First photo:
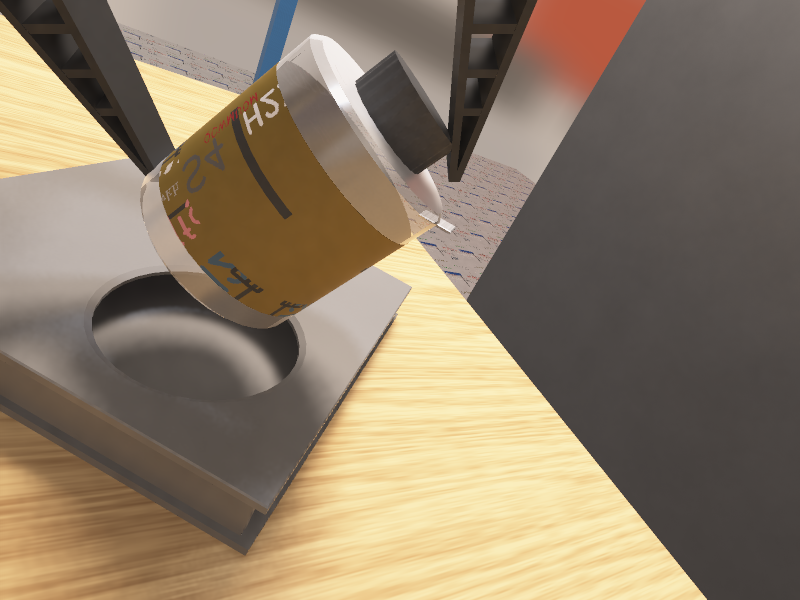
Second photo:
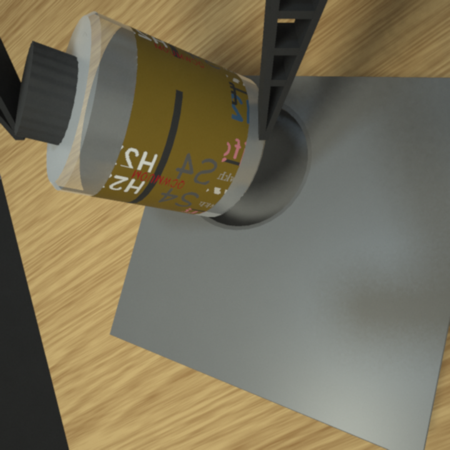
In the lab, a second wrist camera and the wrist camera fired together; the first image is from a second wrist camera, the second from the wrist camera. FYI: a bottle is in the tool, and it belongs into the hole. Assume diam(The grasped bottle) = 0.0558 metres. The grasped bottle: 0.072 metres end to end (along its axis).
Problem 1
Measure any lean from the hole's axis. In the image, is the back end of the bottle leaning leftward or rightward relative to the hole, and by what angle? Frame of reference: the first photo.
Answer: Rightward, 30°

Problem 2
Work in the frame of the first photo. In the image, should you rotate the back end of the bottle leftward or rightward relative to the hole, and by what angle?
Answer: Leftward, 30°

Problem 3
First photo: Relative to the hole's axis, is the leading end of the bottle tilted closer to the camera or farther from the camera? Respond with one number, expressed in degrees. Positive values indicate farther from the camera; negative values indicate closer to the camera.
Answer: 7

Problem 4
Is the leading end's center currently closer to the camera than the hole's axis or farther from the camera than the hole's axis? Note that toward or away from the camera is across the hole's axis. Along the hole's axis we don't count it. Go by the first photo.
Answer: farther
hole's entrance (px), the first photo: (206, 324)
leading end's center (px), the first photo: (223, 248)
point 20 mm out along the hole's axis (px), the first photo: (222, 272)
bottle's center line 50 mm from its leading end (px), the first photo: (356, 151)
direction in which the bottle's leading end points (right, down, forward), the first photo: [-0.82, 0.49, 0.29]
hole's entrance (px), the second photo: (242, 161)
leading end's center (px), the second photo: (223, 148)
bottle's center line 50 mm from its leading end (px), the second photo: (98, 111)
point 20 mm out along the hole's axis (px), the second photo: (224, 145)
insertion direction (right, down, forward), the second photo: [0.42, 0.19, 0.89]
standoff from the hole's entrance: 25.6 mm
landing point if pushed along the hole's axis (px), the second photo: (247, 169)
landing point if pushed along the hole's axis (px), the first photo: (203, 314)

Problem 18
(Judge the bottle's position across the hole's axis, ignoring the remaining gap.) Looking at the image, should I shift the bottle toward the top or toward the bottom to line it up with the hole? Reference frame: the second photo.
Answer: Shift it toward the top of the image.

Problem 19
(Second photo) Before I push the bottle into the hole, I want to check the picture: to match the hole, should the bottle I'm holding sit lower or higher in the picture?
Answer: higher
